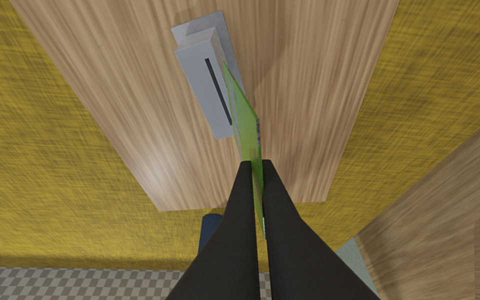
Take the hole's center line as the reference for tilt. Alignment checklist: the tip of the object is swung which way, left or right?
left

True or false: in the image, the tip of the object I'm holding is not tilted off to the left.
False

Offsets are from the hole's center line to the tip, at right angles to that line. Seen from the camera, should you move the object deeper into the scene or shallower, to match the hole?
Deeper

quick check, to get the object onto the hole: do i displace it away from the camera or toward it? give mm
away from the camera, 3 mm

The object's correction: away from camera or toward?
Away from the camera.

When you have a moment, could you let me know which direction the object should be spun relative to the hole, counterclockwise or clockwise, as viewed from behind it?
Counterclockwise

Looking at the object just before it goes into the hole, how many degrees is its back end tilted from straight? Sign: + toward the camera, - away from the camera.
+10.2°

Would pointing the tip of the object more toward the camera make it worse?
No

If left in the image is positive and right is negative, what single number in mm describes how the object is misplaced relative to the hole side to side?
-7 mm

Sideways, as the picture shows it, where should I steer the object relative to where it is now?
Further left
